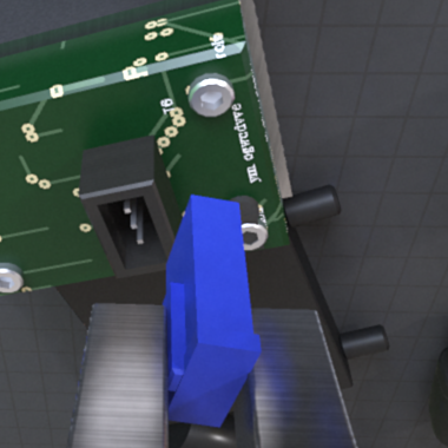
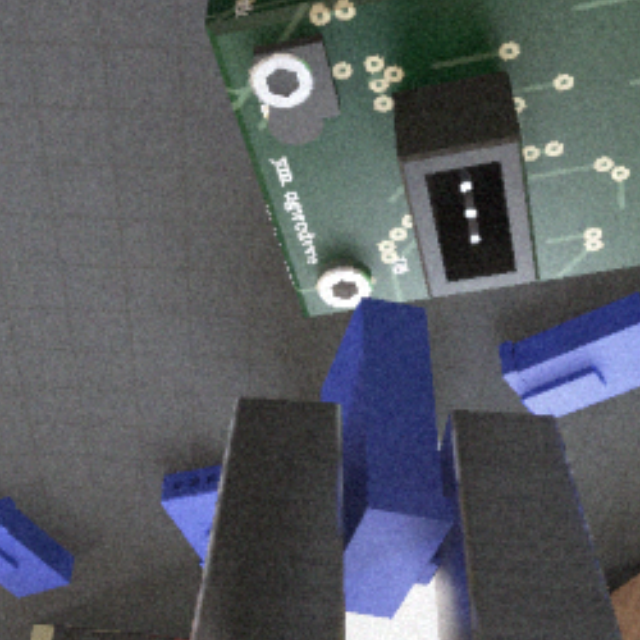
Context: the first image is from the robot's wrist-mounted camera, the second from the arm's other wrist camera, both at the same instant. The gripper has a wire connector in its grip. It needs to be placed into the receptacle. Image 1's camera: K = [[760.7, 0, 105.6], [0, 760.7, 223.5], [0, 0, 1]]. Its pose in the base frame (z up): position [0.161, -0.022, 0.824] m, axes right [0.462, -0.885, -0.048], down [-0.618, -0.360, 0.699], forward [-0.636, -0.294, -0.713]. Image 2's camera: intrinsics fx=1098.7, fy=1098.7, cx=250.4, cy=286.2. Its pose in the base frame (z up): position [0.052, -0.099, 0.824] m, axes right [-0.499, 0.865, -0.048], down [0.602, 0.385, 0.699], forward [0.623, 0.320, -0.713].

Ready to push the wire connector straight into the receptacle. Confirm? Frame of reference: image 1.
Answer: No. Roll the wire connector 28° counterclockwise, as seen from its back end. Shift the wire connector 8 mm left and 7 mm farther from the camera. Then push it straight in.
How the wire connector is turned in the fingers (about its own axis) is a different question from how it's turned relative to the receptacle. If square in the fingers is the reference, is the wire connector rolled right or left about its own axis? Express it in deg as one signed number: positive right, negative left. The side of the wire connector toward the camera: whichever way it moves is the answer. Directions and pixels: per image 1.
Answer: +11
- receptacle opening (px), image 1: (133, 234)
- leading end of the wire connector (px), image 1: (200, 233)
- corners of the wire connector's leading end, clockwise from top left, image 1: (191, 193), (238, 201), (209, 270), (165, 263)
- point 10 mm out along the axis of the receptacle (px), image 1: (132, 292)
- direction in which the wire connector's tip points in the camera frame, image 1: [0.05, -0.70, 0.71]
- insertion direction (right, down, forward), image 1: [0.05, -0.70, 0.71]
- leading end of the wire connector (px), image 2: (371, 347)
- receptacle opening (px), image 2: (472, 224)
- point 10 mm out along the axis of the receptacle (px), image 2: (484, 309)
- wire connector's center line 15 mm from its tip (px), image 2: (377, 494)
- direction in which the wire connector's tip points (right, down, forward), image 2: [0.05, -0.70, 0.71]
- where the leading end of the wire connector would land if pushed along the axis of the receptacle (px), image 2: (369, 286)
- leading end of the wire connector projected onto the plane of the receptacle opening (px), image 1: (198, 191)
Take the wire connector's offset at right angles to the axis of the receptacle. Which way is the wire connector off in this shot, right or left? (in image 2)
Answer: It's off to the left.
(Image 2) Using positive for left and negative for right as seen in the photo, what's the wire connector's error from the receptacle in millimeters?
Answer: +9 mm
